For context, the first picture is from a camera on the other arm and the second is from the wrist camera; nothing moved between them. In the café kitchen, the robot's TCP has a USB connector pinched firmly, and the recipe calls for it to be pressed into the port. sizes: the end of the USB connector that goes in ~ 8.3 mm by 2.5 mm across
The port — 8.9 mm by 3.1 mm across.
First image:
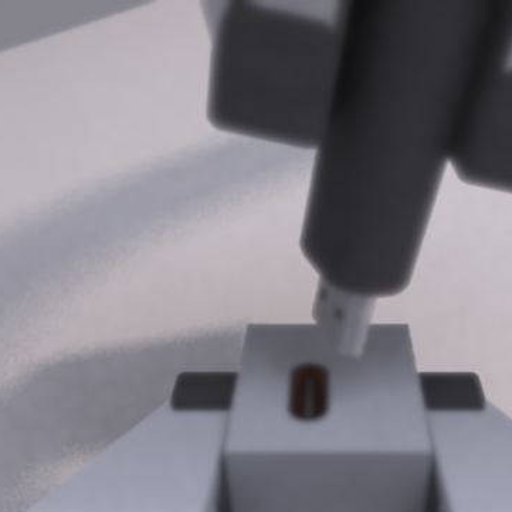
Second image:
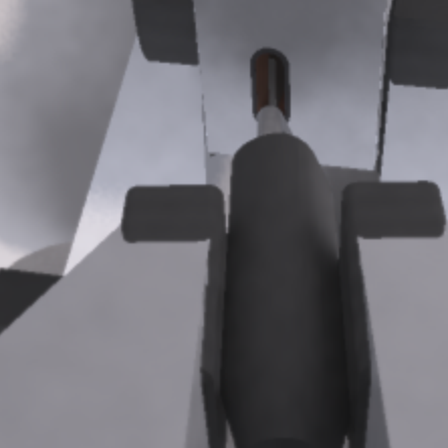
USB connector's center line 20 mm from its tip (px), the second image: [284, 272]
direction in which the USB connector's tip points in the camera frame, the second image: [-0.01, -0.71, 0.70]
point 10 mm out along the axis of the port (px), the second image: [250, 146]
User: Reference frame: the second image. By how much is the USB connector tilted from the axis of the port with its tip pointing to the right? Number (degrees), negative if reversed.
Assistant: -11
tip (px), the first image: [335, 334]
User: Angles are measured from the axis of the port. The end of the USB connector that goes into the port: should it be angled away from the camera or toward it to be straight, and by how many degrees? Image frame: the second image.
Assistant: Toward the camera, 6°
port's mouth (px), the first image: [309, 391]
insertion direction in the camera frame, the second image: [0.19, -0.72, 0.66]
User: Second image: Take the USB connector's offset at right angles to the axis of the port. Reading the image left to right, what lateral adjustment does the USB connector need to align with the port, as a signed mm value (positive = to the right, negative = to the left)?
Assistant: -3 mm
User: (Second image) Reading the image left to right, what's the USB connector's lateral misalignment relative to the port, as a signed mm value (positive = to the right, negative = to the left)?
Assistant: +3 mm
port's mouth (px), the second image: [270, 90]
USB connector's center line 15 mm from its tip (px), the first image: [374, 175]
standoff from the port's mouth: 7 mm
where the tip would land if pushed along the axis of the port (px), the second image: [295, 97]
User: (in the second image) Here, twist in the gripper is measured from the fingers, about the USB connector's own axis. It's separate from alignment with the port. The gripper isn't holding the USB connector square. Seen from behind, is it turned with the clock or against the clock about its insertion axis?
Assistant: It's turned against the clock.
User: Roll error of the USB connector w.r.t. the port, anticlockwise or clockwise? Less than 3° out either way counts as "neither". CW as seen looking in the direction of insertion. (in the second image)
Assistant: anticlockwise
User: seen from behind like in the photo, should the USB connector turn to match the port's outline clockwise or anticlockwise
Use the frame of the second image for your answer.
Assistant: clockwise
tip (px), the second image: [282, 138]
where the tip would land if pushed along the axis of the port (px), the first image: [334, 394]
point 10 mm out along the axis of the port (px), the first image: [306, 306]
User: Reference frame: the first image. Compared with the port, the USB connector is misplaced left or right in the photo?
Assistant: Right
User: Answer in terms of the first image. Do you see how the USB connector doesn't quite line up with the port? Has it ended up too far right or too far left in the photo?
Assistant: It's ended up too far right.
